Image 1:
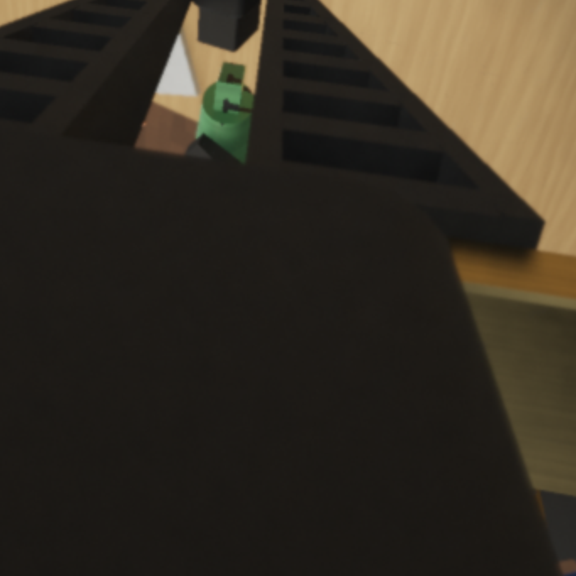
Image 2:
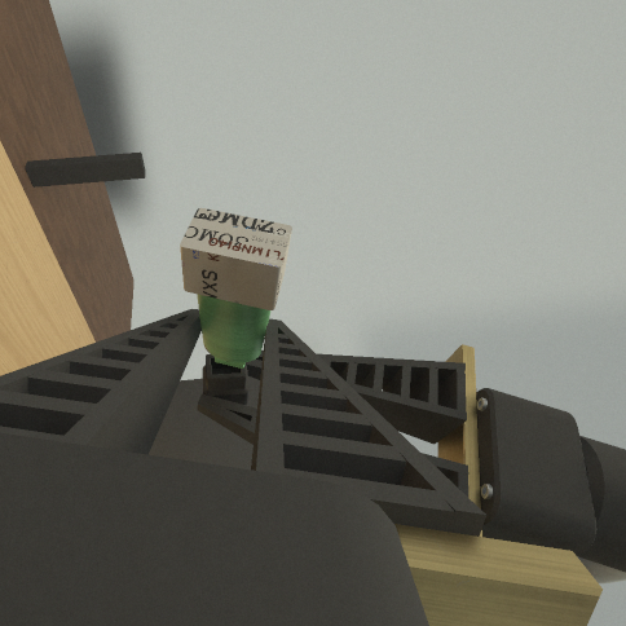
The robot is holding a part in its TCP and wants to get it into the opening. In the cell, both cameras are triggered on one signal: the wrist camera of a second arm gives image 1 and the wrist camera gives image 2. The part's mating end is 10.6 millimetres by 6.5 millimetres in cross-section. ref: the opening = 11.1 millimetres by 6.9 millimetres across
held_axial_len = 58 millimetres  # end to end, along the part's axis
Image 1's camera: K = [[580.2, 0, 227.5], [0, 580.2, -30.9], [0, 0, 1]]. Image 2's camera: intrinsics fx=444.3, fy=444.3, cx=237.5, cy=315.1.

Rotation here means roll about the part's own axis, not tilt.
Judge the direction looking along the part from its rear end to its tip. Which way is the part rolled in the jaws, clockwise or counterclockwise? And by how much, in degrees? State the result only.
clockwise, 7°
